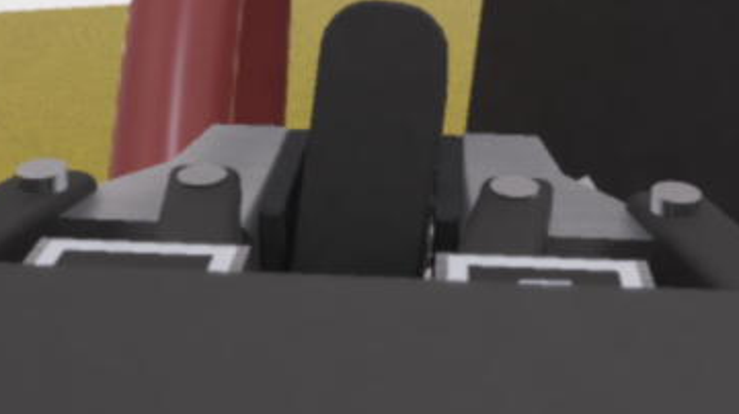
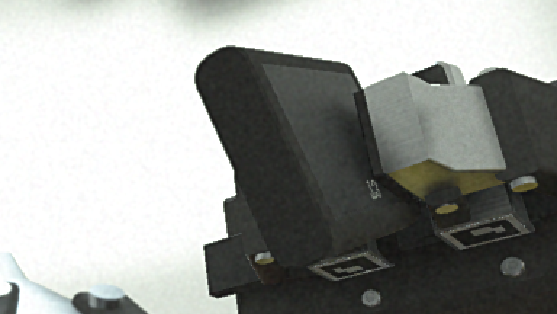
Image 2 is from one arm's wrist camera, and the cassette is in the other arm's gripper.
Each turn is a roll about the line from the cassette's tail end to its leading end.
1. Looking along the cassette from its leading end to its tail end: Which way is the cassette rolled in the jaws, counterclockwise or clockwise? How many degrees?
5.0 degrees counterclockwise
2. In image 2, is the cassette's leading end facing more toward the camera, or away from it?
toward
